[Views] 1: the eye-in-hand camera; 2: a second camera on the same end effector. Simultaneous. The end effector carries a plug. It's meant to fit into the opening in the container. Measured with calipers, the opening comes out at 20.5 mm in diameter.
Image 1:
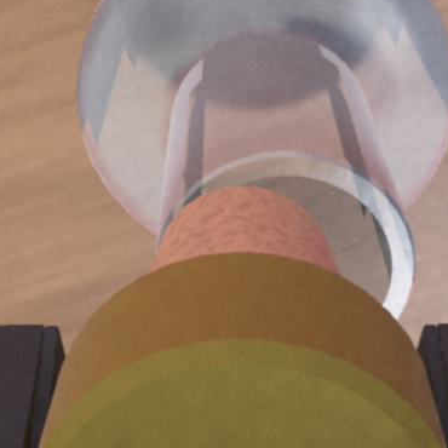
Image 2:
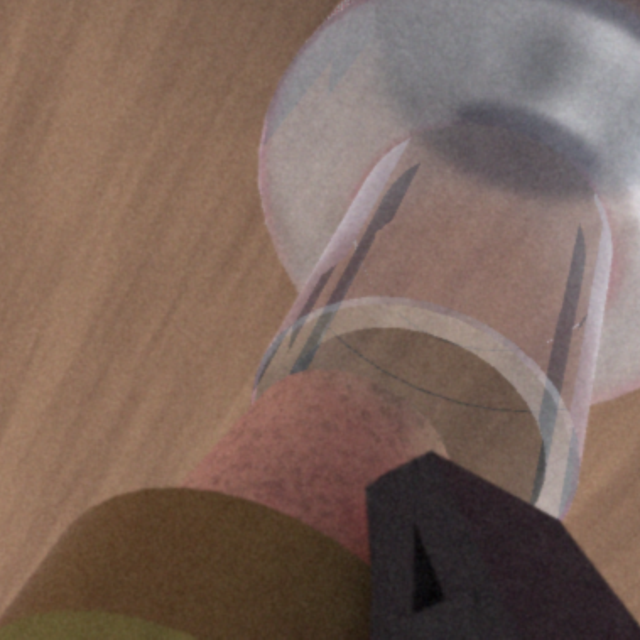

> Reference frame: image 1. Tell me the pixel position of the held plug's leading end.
(243, 264)
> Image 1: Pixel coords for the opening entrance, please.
(285, 271)
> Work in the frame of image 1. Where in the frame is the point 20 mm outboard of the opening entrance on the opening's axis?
(302, 422)
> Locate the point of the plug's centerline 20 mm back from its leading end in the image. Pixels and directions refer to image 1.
(243, 410)
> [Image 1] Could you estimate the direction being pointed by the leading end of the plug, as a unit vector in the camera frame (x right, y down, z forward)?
[0.03, -0.26, 0.97]
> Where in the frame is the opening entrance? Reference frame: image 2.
(406, 443)
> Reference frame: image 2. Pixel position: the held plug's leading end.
(347, 460)
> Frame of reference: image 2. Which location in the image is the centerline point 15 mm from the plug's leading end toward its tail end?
(277, 602)
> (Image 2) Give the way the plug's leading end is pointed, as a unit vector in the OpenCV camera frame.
[0.37, -0.38, 0.84]
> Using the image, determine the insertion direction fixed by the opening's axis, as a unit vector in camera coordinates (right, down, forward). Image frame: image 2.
[0.33, -0.40, 0.85]
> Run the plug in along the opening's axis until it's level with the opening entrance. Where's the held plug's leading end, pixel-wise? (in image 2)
(352, 447)
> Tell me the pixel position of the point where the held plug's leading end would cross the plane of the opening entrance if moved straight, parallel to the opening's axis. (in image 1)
(243, 255)
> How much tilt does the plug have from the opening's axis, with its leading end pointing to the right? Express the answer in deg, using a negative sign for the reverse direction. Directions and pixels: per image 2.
2
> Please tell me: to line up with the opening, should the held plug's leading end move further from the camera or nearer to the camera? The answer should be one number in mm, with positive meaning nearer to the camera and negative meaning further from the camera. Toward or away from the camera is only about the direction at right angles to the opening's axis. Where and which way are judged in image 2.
2.5
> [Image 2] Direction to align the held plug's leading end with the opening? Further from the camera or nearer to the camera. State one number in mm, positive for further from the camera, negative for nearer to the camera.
-2.5
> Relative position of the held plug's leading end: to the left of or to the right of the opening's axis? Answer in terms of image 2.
Left
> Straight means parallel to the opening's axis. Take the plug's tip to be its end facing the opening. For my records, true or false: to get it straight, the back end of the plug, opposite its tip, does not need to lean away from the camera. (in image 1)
False
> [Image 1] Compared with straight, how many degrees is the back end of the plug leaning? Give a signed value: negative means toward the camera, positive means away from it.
-2°
